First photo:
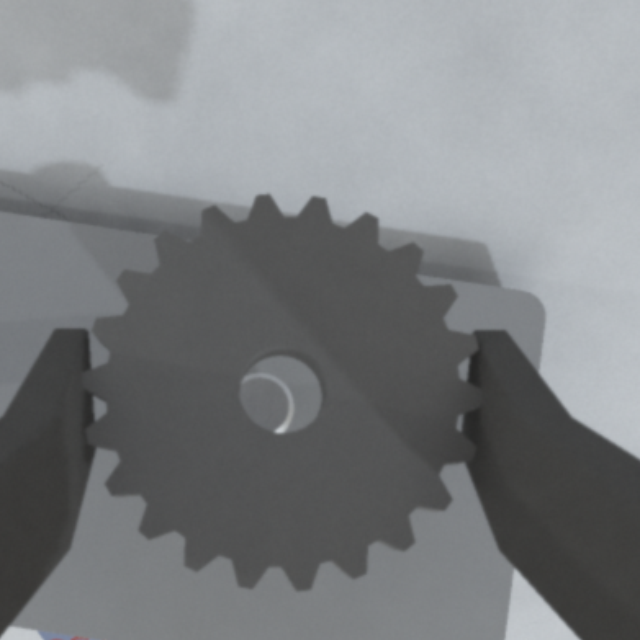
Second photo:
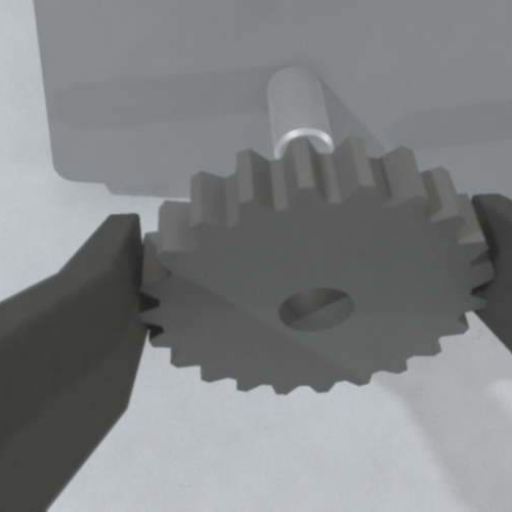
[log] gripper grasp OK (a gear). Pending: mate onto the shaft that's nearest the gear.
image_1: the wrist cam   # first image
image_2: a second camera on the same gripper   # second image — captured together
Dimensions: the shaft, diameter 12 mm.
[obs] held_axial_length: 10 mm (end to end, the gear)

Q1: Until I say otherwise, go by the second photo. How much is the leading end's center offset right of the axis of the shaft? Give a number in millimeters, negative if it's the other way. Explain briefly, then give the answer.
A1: Leading end at (309, 262), shaft at (304, 154)
Gap along the axis ≈ 28.9 mm
Pushed straight on, it lands at (292, 149)
Its miss has a component of 11.1 px left
Scale that way ≈ 5.04 px/mm
Offset = 11.1 / 5.04 = 2.2 mm
Answer: -2.2
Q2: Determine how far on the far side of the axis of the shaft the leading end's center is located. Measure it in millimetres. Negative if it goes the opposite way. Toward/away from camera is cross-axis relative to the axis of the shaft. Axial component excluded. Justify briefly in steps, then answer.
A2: Leading end at (309, 262), shaft at (304, 154)
Gap along the axis ≈ 28.9 mm
Pushed straight on, it lands at (292, 149)
Its miss has a component of 7.3 px towards the camera
Scale that way ≈ 3.74 px/mm
Offset = 7.3 / 3.74 = 2.0 mm
Answer: -2.0
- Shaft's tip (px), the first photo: (259, 406)
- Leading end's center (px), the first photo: (280, 396)
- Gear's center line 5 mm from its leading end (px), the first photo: (281, 392)
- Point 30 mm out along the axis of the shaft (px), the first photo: (263, 385)
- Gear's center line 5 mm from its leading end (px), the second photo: (312, 286)
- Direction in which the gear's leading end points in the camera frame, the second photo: [-0.08, -0.75, 0.66]
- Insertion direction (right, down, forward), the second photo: [-0.08, -0.75, 0.66]
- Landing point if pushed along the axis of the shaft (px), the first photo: (274, 415)
